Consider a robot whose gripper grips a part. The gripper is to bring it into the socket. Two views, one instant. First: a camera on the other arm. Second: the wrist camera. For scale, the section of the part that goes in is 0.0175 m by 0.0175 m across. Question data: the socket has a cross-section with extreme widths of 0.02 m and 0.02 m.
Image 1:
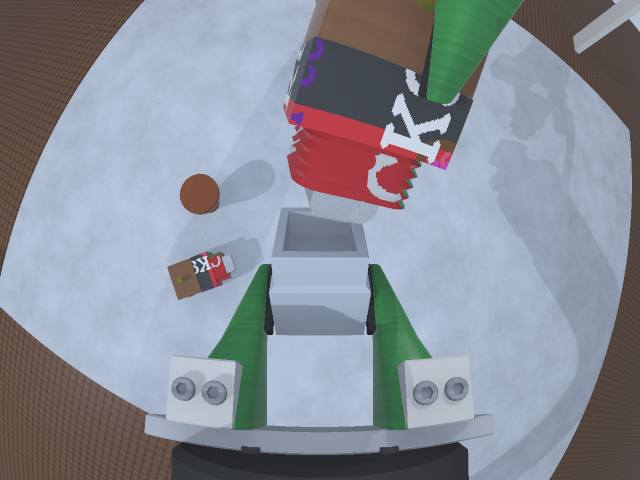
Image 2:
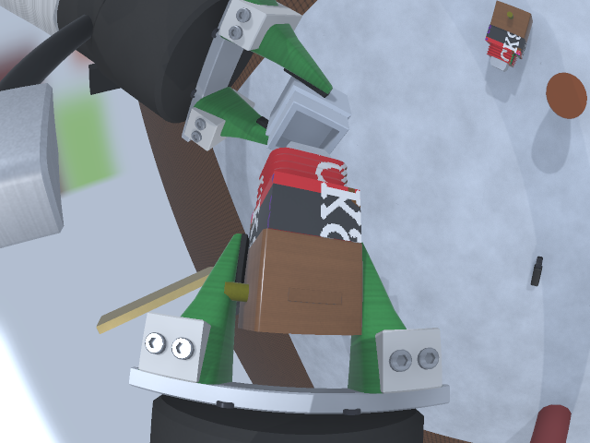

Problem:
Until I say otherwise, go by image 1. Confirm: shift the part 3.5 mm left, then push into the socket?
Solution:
No. Swing the part's back end 16° left and 9° closer to the camera, pivoting on its leading end. Roll it 8° clockwise, as seen from its back end. Then make that move, and guide it straight in.
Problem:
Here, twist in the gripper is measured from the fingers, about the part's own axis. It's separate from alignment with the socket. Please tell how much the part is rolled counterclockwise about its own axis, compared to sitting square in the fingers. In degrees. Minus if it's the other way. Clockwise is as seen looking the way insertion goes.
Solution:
-18
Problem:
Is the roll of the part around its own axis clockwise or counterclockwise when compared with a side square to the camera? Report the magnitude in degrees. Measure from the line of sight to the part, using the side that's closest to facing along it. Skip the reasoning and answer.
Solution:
Counterclockwise, 18°
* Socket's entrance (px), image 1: [319, 229]
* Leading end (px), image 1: [332, 208]
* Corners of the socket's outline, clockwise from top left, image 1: [288, 211], [351, 211], [357, 251], [282, 251]
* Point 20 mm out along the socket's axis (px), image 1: [319, 166]
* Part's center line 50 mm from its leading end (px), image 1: [392, 31]
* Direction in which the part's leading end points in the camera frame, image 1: [-0.28, 0.84, 0.46]
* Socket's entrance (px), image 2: [306, 138]
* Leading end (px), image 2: [302, 154]
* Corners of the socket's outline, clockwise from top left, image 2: [296, 110], [339, 131], [315, 163], [275, 146]
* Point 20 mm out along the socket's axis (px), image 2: [305, 168]
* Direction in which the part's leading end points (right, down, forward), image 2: [0.05, -0.93, 0.36]
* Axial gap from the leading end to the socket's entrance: 7.4 mm
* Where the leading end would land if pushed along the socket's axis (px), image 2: [302, 144]
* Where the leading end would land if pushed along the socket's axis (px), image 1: [332, 229]
